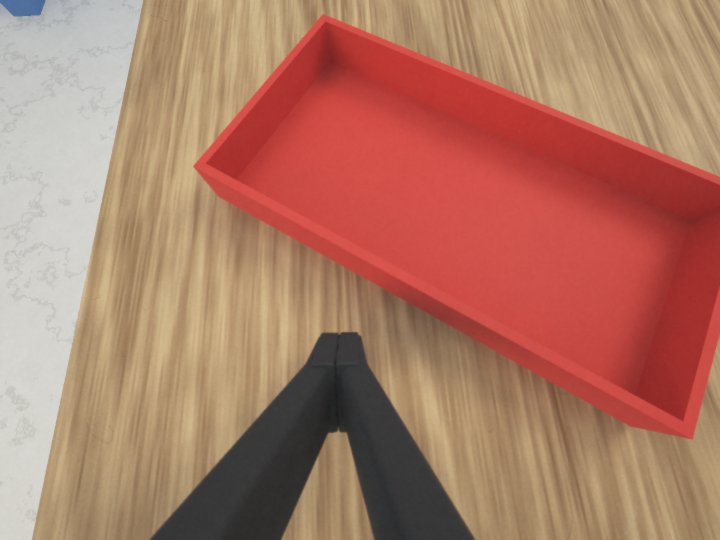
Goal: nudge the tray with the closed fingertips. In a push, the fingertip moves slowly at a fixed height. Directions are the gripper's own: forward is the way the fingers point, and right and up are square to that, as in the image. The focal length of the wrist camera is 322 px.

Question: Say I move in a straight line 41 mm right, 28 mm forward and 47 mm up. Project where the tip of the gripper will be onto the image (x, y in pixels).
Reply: [429, 235]

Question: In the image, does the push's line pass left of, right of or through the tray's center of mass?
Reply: Through it

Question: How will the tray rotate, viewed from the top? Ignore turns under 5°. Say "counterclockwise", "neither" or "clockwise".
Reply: neither

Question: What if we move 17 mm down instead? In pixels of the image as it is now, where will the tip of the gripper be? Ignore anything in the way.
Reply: [342, 399]
